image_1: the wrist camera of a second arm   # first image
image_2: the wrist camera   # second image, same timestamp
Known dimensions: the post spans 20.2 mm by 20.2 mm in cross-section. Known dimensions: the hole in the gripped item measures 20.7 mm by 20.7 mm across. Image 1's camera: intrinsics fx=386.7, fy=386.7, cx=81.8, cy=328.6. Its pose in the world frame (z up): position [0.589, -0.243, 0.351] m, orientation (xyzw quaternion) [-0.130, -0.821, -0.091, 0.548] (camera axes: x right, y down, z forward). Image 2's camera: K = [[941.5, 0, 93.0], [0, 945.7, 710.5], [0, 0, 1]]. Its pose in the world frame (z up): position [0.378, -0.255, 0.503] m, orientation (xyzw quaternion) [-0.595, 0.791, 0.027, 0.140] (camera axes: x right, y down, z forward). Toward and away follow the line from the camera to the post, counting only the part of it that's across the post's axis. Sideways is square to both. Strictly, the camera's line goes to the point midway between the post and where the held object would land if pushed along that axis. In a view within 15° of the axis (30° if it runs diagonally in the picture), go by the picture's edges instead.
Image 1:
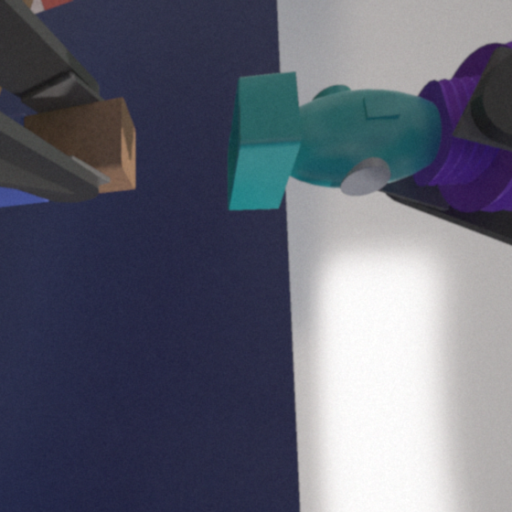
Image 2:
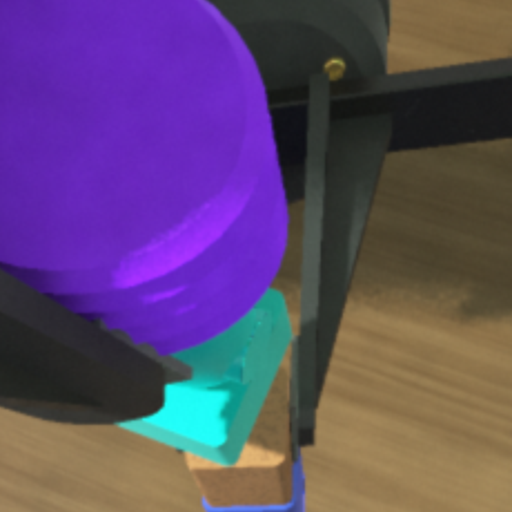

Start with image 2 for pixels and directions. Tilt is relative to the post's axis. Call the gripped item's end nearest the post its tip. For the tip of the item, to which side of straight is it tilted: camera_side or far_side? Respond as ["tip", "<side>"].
["tip", "far_side"]
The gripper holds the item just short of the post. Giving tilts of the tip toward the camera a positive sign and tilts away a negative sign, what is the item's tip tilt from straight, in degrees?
-2.5°
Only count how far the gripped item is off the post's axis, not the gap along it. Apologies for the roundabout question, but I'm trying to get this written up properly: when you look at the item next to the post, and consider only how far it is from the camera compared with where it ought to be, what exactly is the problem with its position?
It's too close to the camera
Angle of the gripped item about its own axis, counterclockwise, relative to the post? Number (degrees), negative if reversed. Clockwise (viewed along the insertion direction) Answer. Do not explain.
-23.1
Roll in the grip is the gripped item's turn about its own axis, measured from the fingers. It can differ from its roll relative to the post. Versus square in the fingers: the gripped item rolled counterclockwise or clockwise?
Clockwise
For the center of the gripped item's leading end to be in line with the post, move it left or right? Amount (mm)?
Right, 4 mm
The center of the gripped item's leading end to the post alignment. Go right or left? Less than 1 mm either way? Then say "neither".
Right
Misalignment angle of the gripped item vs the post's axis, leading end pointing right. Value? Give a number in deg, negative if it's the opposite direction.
3.5
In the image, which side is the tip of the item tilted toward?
Right
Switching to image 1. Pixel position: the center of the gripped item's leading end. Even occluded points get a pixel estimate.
(232, 147)
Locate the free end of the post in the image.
(129, 146)
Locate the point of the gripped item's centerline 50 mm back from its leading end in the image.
(443, 132)
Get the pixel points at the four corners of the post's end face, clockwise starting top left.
(121, 93), (135, 129), (135, 190), (121, 166)
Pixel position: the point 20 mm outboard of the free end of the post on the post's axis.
(197, 135)
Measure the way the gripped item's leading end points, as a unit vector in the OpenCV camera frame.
[-0.97, -0.04, 0.26]
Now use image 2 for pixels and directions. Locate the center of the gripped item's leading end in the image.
(198, 376)
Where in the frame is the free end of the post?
(236, 418)
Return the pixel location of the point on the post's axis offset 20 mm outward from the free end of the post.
(225, 379)
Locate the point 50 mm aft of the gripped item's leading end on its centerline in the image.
(122, 241)
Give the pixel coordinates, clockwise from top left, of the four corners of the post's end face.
(188, 372), (288, 365), (285, 465), (185, 469)
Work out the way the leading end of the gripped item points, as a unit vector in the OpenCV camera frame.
[0.29, -0.01, 0.96]
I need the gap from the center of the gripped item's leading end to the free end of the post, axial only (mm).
29 mm
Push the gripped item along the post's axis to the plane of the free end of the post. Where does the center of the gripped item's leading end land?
(218, 433)
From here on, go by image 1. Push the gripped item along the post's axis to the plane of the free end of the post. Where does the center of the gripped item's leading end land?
(131, 161)
